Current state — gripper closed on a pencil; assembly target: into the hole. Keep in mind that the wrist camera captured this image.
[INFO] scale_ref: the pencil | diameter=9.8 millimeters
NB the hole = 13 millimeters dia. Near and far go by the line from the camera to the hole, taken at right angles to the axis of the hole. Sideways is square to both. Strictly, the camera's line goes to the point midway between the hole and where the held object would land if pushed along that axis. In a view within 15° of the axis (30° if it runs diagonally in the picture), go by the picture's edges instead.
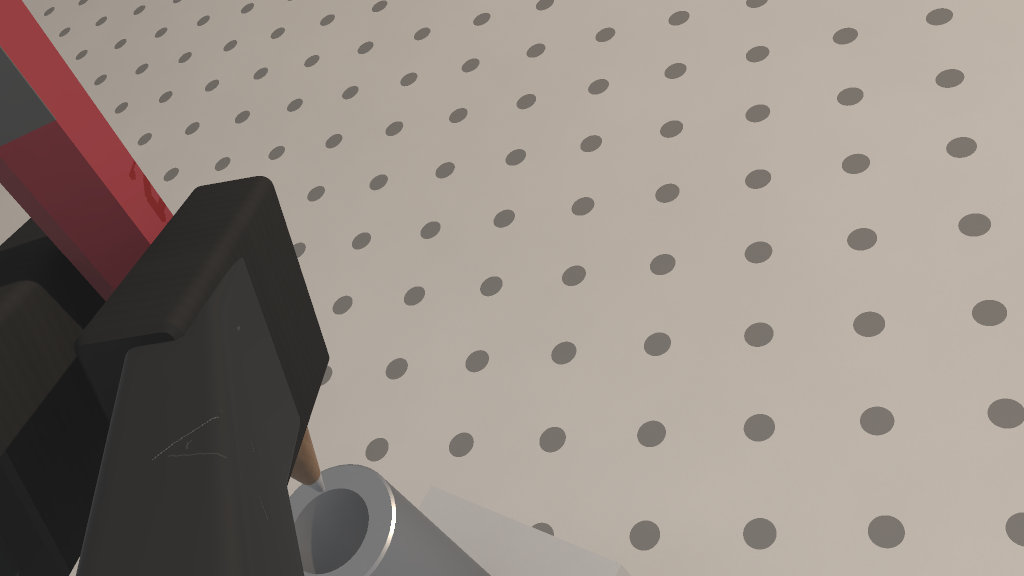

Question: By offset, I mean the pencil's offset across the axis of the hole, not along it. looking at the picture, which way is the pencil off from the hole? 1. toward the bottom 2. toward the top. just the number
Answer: 2

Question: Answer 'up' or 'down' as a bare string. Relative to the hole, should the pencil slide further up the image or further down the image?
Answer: down

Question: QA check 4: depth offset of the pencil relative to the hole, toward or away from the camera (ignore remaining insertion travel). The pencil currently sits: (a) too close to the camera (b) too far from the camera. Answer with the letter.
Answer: a

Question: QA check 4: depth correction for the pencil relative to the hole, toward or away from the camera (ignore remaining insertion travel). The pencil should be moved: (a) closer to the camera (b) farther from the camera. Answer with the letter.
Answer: b

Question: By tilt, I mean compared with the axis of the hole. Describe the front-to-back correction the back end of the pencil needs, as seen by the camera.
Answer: Leaning away from the camera

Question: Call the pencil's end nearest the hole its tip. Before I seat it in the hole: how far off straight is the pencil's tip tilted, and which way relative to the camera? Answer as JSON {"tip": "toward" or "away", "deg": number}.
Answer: {"tip": "away", "deg": 11}
